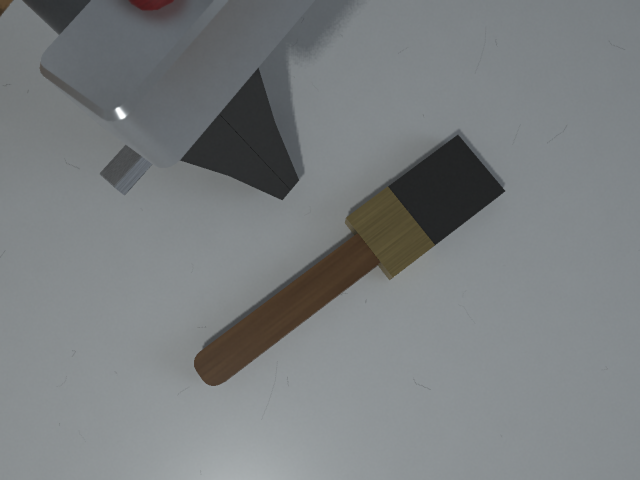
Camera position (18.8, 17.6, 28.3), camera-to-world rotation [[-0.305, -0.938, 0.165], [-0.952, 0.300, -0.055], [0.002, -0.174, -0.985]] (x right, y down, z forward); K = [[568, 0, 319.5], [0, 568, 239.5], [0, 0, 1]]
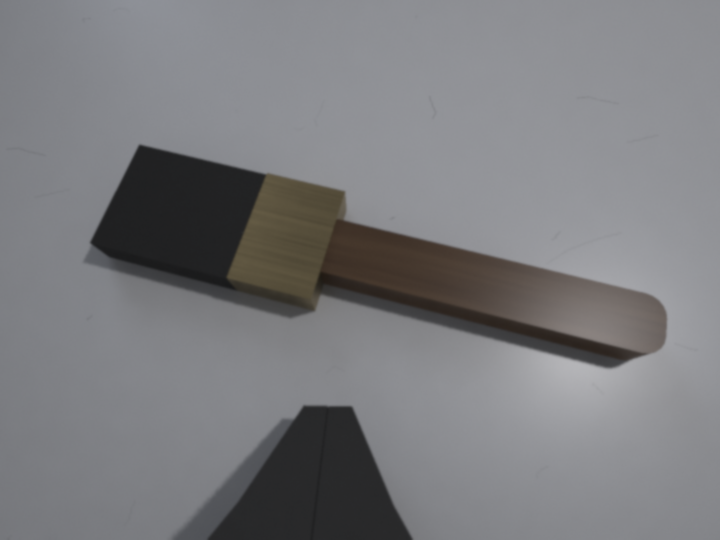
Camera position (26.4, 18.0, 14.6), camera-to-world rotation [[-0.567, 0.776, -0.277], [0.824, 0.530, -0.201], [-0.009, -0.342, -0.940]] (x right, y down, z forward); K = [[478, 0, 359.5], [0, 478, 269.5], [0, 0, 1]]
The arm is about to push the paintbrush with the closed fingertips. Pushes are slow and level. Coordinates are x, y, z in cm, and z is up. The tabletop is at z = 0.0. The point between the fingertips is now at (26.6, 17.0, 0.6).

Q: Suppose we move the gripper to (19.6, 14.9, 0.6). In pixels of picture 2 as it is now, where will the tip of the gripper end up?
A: (401, 204)

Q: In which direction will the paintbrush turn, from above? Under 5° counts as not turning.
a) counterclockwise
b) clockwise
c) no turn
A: a
